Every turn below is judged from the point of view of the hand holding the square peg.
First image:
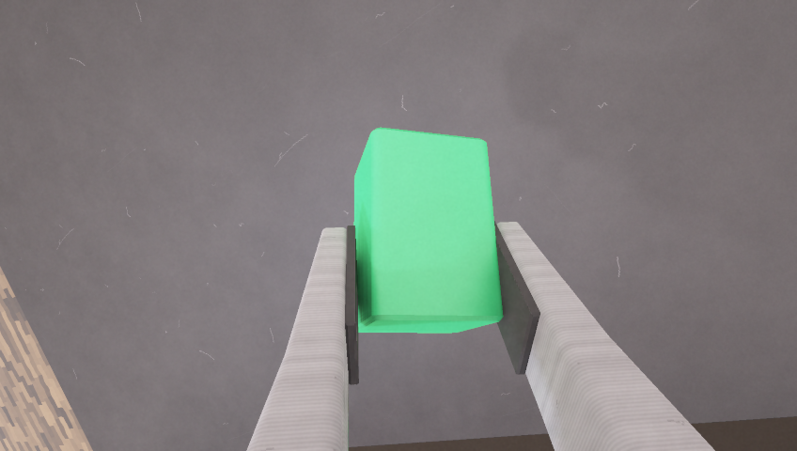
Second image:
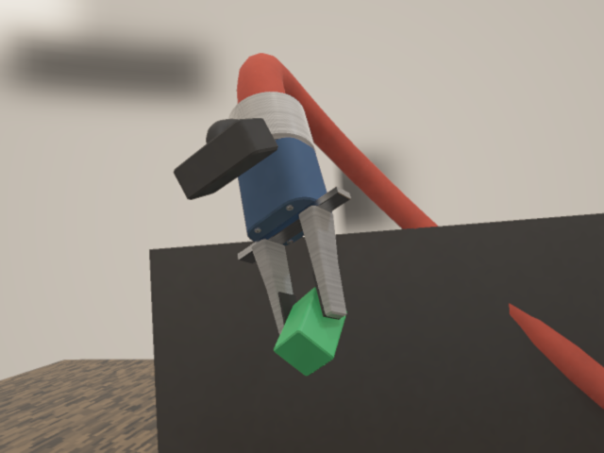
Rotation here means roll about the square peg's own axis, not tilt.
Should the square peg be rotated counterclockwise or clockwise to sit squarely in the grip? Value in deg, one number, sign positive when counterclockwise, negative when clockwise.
10
